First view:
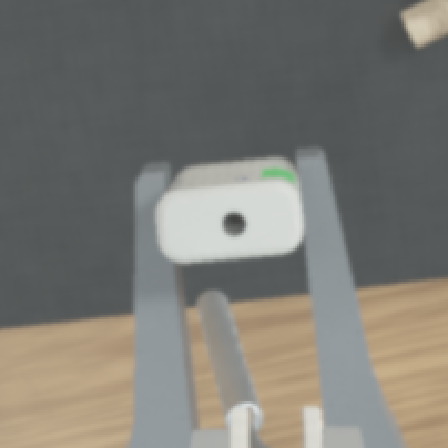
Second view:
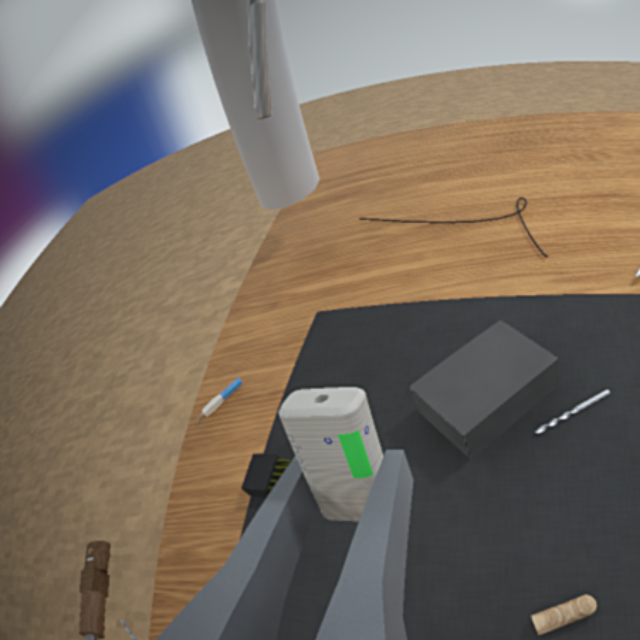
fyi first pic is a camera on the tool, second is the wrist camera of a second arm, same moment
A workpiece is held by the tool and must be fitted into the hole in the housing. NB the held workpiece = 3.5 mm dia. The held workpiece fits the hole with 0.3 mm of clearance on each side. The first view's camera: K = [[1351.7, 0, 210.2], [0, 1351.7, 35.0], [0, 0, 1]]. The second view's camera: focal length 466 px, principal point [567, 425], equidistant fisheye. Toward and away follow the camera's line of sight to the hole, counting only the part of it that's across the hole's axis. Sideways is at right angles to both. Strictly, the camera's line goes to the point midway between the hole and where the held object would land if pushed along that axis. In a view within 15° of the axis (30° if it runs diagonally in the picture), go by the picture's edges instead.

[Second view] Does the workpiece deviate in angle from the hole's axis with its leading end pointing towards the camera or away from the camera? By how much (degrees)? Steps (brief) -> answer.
If it were straight, the workpiece would be seen about 96° from end-on
It's seen about 79° from end-on
Its back end leans 96 - 79 = 17° towards the camera, so its leading end points away from the camera
Answer: away, 17°
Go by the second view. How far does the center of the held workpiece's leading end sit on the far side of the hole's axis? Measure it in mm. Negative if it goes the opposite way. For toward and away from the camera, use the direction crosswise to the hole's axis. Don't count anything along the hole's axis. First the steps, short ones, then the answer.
Leading end at [264, 117], hole at [321, 398]
Gap along the axis ≈ 68.3 mm
Pushed straight in, it lands at [324, 395]
Its miss has a component of 1.7 px away from the camera
Scale that way ≈ 1.81 px/mm
Offset = 1.7 / 1.81 = 0.9 mm
Answer: 0.9
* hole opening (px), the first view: [234, 224]
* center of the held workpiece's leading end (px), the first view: [211, 303]
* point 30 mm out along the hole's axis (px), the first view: [226, 256]
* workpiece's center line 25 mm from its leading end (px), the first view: [244, 420]
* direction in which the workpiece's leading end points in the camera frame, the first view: [-0.12, -0.25, 0.96]
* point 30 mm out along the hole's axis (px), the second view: [289, 285]
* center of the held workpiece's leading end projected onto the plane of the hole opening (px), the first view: [234, 216]
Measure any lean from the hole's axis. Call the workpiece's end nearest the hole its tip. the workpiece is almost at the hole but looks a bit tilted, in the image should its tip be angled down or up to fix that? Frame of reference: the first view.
its tip should be angled down.
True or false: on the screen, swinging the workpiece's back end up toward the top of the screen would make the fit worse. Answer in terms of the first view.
False
